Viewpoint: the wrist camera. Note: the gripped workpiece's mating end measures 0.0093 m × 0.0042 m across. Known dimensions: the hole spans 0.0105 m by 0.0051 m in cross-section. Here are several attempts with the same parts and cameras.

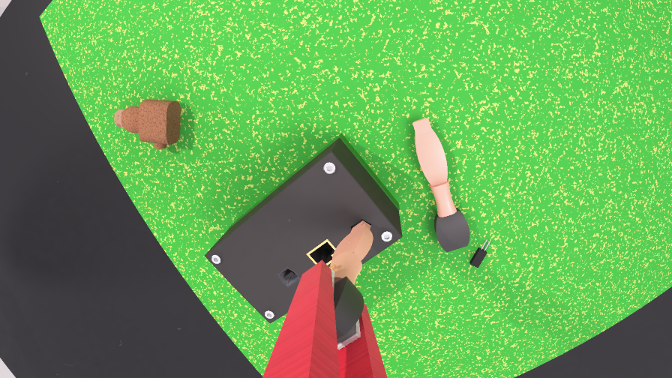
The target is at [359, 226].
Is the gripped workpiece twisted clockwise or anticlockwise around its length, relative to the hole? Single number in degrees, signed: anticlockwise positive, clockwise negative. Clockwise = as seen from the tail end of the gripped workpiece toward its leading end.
0.0
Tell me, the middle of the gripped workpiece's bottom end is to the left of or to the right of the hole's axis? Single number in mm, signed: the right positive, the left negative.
1
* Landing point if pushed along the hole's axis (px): [360, 224]

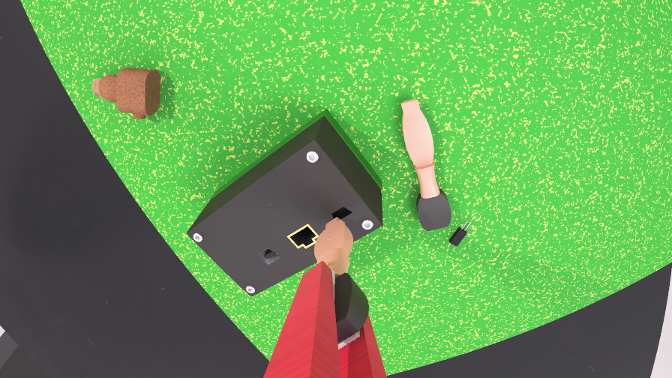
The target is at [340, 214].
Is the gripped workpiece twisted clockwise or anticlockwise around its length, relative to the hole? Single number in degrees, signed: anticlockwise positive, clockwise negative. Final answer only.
-0.9
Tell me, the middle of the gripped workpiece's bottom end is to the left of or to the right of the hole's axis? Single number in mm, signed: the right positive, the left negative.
-2
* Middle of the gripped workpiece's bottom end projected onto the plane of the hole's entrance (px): [334, 217]

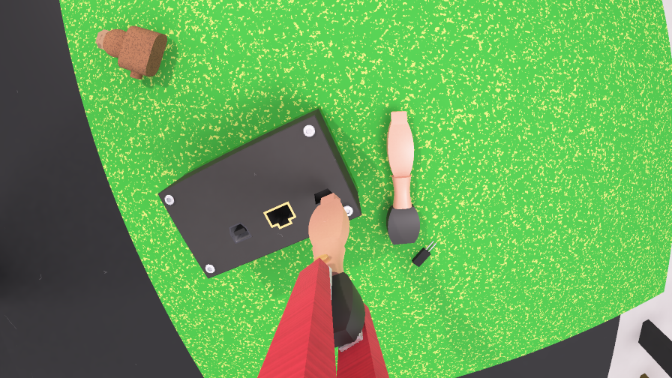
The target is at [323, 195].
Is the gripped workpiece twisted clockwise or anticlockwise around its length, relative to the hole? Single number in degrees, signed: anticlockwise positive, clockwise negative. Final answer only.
1.0
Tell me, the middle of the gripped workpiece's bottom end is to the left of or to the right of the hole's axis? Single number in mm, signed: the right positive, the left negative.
3
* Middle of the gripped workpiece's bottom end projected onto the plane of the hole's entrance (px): [329, 192]

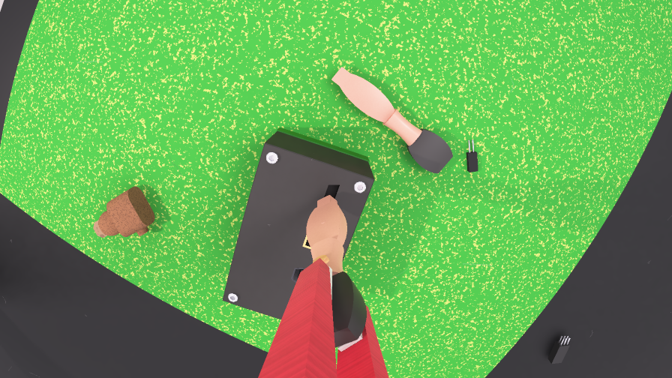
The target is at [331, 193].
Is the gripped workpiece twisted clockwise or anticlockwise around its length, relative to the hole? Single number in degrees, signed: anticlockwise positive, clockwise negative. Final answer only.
-42.9
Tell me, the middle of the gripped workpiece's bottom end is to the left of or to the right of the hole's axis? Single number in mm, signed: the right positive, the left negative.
-2
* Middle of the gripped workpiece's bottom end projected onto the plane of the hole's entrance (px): [326, 197]

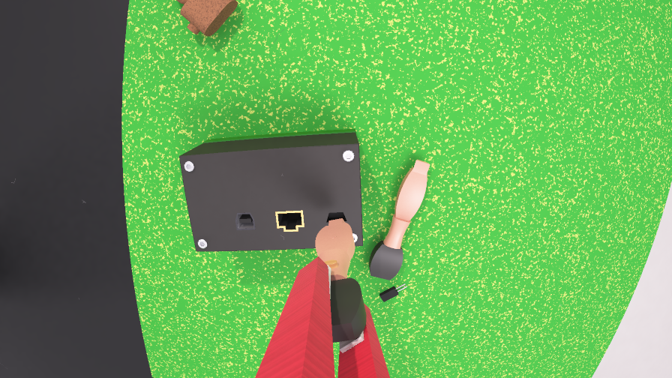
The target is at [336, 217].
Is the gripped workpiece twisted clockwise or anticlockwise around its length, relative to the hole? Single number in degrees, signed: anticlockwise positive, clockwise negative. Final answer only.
8.5
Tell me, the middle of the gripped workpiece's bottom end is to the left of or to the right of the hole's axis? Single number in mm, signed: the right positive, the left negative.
0
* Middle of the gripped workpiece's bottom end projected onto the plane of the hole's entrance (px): [336, 213]

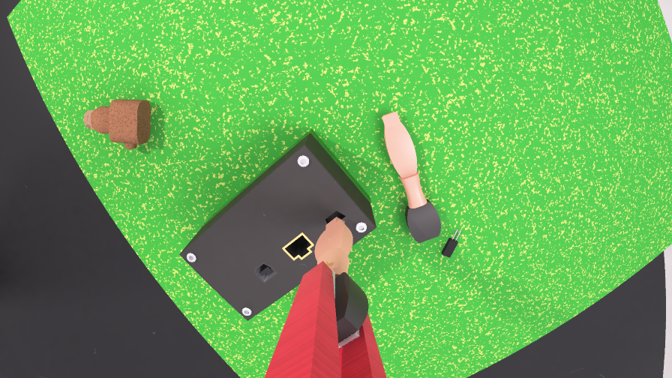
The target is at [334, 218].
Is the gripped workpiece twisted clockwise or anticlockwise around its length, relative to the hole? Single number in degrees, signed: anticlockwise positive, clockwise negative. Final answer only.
0.0
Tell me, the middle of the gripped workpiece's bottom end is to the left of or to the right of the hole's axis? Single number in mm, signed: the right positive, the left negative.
0
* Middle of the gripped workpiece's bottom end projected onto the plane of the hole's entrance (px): [334, 218]

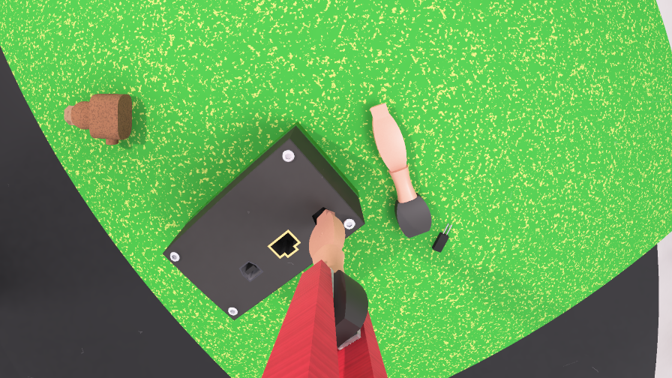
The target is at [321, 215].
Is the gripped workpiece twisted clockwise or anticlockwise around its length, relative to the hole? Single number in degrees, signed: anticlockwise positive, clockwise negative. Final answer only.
8.5
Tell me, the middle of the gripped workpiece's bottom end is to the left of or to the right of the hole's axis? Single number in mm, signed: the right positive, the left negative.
2
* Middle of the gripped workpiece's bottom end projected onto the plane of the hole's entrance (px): [324, 215]

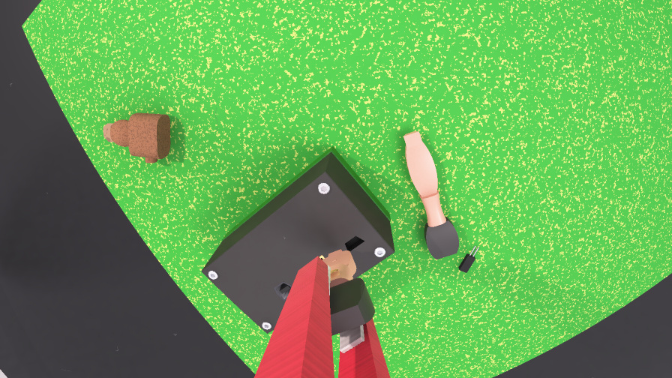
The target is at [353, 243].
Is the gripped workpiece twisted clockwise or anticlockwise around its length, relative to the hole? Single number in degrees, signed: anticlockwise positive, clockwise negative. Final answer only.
-17.9
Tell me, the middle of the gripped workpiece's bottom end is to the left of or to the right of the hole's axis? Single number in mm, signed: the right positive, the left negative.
-8
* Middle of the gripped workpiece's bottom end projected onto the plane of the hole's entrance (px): [337, 248]
